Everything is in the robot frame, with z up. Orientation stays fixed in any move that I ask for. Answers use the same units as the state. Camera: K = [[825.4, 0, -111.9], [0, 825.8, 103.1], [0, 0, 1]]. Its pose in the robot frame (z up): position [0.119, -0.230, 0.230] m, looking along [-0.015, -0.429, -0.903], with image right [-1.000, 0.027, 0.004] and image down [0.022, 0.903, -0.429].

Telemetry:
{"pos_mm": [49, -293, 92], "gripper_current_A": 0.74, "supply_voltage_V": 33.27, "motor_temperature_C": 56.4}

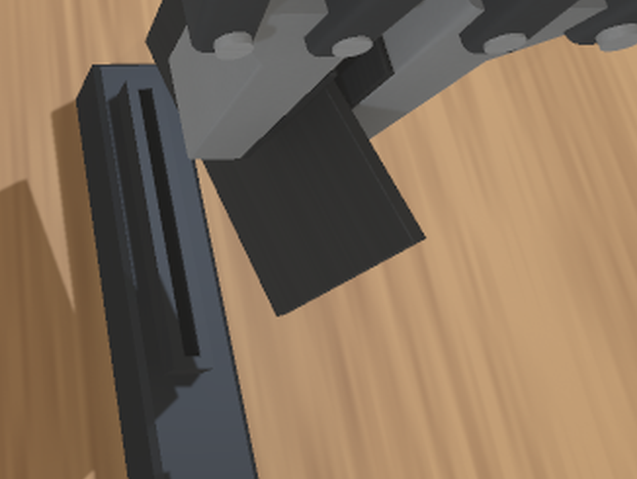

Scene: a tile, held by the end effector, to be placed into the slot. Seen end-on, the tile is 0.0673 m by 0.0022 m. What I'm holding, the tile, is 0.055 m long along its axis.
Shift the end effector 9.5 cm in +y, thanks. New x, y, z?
[49, -198, 92]
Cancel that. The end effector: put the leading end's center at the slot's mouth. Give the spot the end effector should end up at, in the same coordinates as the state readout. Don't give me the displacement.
[51, -291, 66]
